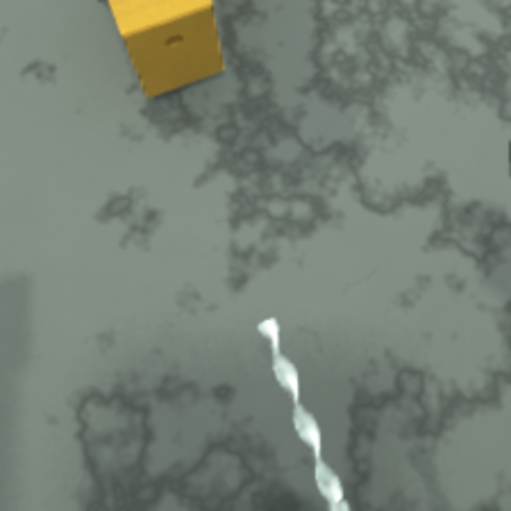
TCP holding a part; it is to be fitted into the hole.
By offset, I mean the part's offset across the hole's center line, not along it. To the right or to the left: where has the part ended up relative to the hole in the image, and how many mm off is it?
To the left, 3 mm

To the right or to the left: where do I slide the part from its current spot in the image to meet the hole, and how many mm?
To the right, 3 mm

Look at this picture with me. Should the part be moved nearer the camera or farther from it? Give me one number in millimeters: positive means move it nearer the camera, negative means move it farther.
-3 mm

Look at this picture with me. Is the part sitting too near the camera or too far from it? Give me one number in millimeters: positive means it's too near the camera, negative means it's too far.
+3 mm
